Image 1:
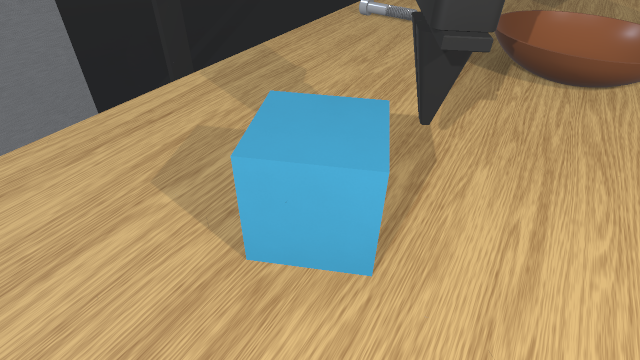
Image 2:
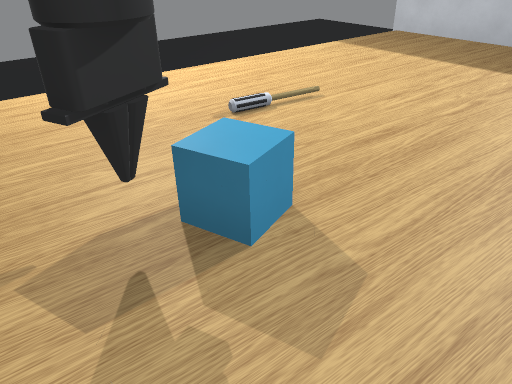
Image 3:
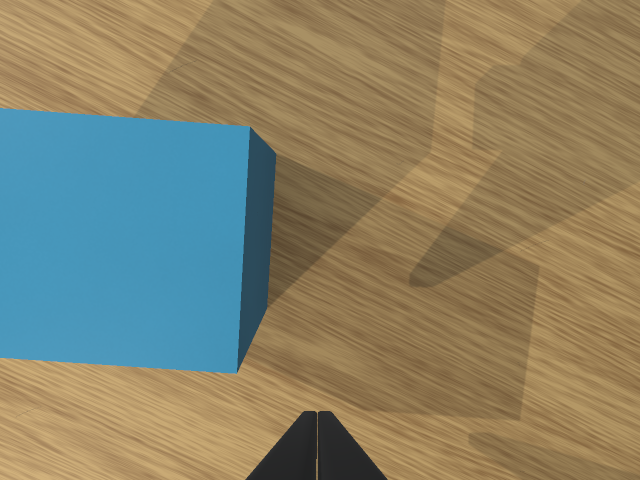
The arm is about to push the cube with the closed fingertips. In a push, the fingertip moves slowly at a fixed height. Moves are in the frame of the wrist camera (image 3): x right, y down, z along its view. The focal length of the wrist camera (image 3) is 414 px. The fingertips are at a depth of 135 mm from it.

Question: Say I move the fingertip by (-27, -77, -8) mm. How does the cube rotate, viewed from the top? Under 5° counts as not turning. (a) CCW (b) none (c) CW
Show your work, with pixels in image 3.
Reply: The push goes from (317, 417) to (231, 178).
In image 3, it goes mostly up.
The center of mass is at (164, 234). Projected to the push's height, it's at (153, 236).
The push's line passes right of the center of mass.
Pushing up, right of the center of mass, turns it counterclockwise.
Answer: a

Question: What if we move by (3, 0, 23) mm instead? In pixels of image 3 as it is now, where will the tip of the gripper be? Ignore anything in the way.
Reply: (326, 391)

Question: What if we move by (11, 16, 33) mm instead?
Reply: (345, 421)

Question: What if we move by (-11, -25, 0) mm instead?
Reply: (282, 341)

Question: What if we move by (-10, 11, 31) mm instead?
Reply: (293, 412)

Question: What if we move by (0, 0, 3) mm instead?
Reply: (317, 414)

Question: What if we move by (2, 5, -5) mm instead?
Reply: (323, 439)

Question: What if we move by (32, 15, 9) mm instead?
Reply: (408, 449)

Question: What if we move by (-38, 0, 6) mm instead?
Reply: (207, 410)
